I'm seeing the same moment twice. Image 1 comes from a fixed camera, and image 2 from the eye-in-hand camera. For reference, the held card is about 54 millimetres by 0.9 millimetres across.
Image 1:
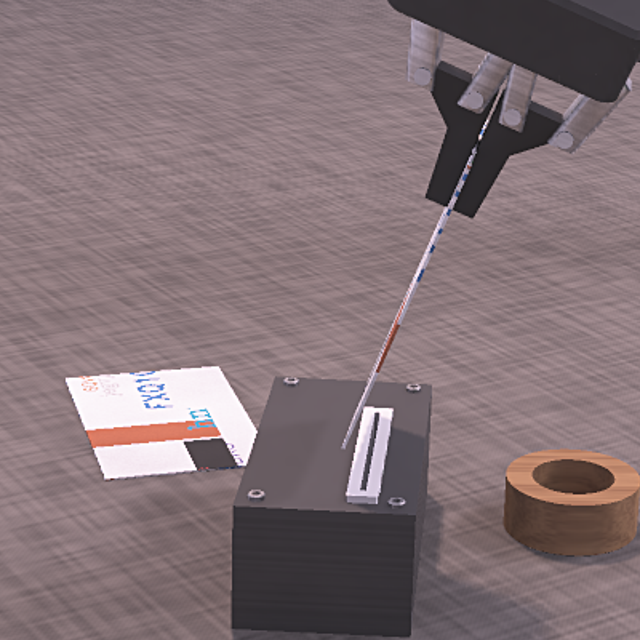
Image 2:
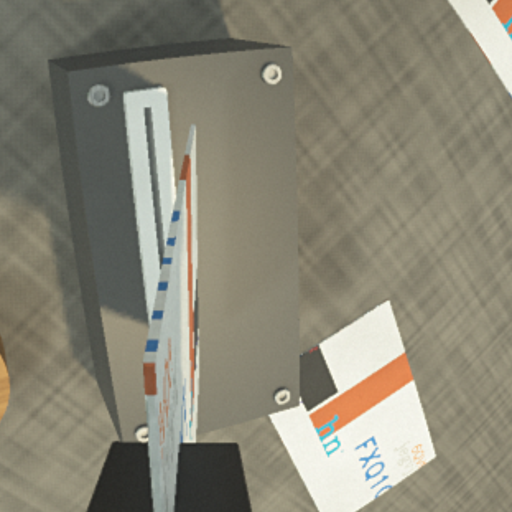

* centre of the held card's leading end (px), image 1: [357, 412]
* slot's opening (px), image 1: [370, 449]
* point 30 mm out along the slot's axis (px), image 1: [374, 350]
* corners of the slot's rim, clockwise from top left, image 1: [374, 413], [380, 413], [366, 489], [360, 489]
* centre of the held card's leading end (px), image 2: [195, 256]
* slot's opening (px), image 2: [159, 233]
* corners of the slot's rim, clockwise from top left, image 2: [143, 111], [151, 110], [175, 341], [168, 343]
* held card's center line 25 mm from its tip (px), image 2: [190, 312]
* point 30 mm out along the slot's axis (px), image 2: [206, 288]
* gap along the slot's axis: 10.3 mm
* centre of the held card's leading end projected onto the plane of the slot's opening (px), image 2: [180, 239]
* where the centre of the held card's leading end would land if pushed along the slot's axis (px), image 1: [356, 445]
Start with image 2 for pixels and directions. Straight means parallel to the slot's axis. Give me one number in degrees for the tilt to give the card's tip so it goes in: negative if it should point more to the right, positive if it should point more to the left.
+20°
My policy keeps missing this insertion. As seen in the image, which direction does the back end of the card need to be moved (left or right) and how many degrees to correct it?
Right, 20 degrees
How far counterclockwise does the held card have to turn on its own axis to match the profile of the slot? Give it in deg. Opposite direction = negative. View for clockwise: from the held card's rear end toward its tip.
4
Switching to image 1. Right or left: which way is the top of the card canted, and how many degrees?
Right, 20 degrees
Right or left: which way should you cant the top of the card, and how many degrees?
Left, 20 degrees
